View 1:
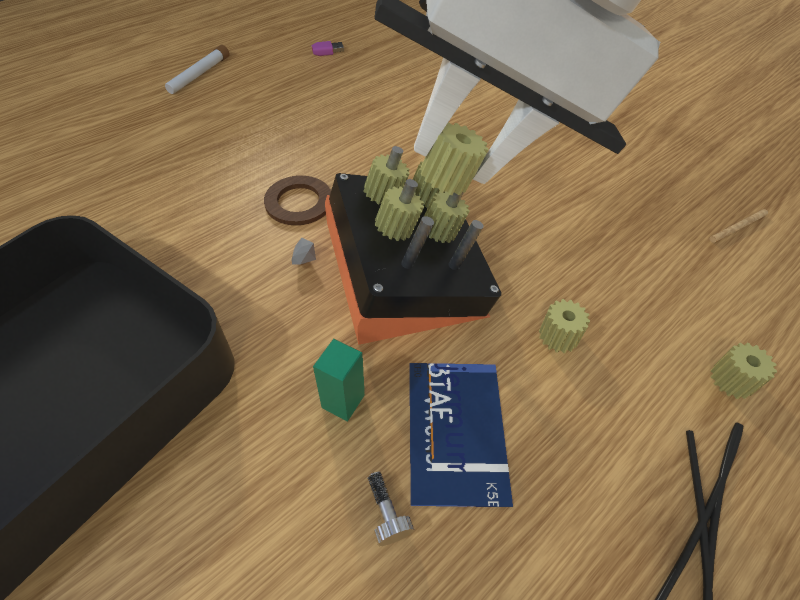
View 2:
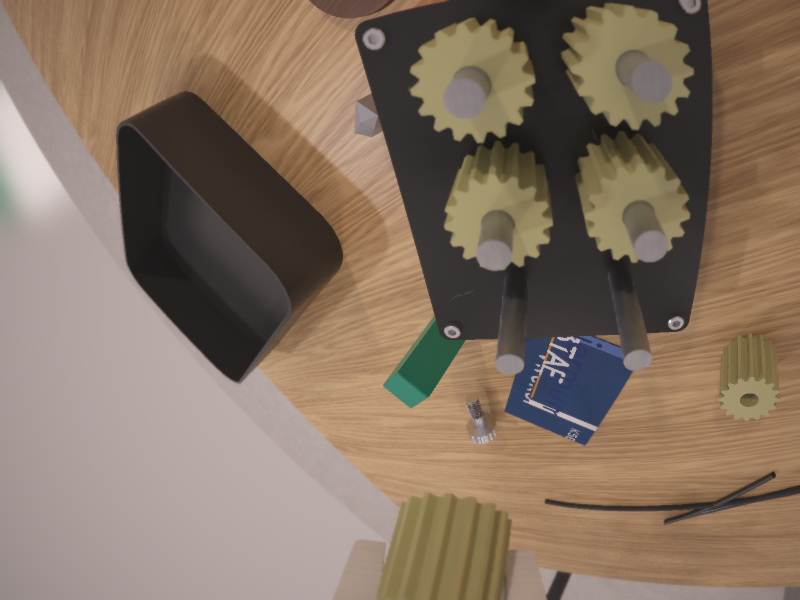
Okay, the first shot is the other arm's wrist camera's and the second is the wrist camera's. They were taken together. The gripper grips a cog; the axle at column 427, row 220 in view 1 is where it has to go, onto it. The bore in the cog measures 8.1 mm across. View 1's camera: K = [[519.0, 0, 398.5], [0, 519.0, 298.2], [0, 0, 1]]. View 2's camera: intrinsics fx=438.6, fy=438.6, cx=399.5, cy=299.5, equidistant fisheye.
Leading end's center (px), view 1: (444, 178)
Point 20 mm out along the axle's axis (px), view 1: (440, 193)
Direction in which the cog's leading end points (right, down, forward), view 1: [-0.33, 0.62, 0.71]
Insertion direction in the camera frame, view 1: [-0.32, 0.63, 0.71]
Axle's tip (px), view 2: (509, 364)
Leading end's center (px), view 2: (455, 516)
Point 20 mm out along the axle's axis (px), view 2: (502, 428)
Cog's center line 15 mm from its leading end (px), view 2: (443, 576)
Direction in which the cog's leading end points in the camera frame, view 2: [0.23, -0.64, 0.73]
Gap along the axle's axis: 3.82 cm
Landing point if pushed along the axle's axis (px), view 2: (478, 390)
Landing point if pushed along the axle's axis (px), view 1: (418, 233)
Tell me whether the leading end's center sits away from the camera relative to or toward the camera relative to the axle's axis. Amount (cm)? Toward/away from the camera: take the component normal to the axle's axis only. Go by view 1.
Toward, 1.42 cm
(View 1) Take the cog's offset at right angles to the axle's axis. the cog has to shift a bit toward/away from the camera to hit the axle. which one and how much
away, 14.2 mm
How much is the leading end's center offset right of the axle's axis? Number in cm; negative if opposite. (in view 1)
-0.20
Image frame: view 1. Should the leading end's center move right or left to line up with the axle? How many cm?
Right, 0.20 cm
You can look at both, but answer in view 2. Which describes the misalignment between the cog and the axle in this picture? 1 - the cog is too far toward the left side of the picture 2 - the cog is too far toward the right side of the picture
1
